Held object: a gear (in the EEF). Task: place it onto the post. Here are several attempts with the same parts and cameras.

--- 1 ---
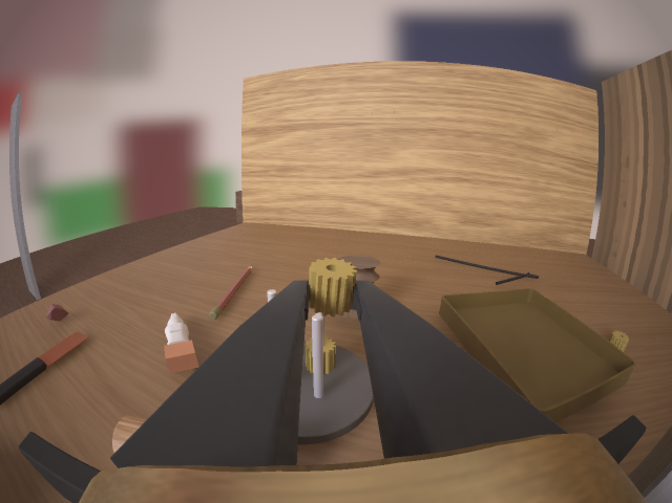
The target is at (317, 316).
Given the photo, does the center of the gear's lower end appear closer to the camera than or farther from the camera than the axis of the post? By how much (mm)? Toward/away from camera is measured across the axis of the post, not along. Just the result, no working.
8.7 mm closer
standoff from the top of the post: 12.2 mm

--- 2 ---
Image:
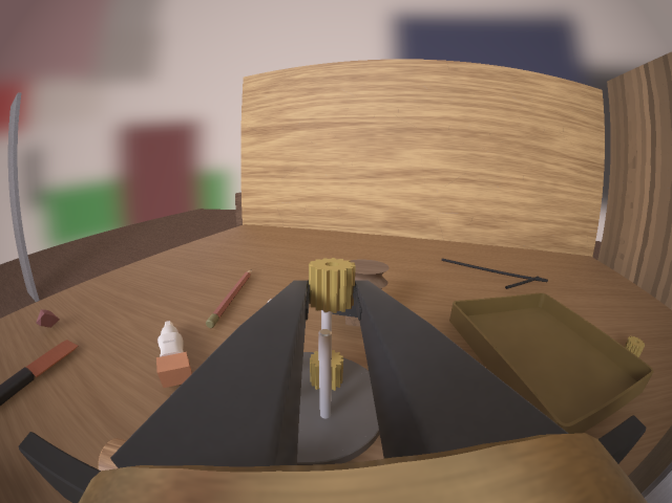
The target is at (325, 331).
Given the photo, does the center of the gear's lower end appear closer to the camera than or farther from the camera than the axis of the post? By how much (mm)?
8.5 mm farther
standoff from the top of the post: 10.2 mm

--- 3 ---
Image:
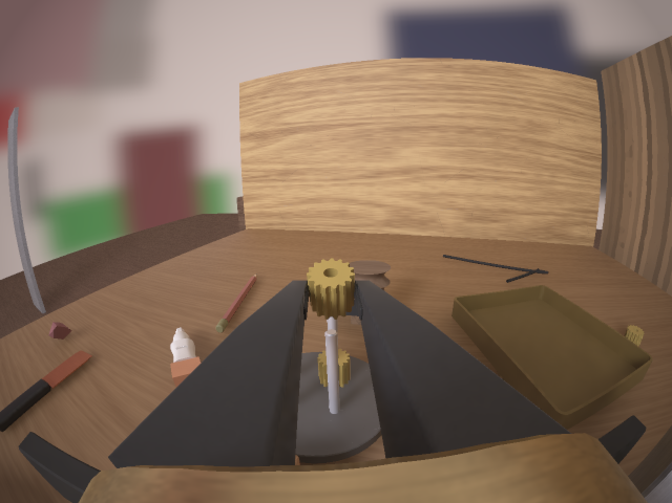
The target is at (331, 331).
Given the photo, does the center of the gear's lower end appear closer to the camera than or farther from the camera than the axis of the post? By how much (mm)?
3.7 mm farther
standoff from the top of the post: 13.6 mm
